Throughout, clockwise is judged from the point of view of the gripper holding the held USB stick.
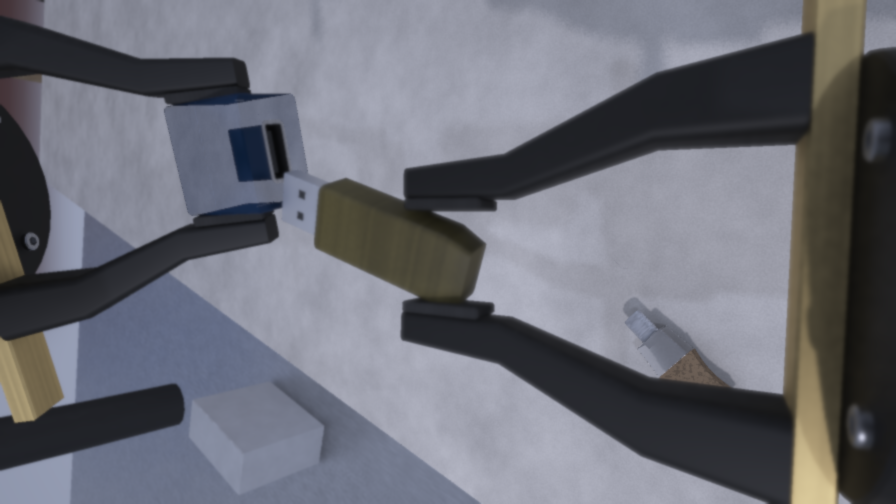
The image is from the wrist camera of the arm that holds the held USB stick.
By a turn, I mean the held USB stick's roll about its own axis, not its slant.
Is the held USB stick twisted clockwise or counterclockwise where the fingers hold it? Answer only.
Counterclockwise

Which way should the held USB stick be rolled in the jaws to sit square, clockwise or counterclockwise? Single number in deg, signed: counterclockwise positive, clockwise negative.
-18
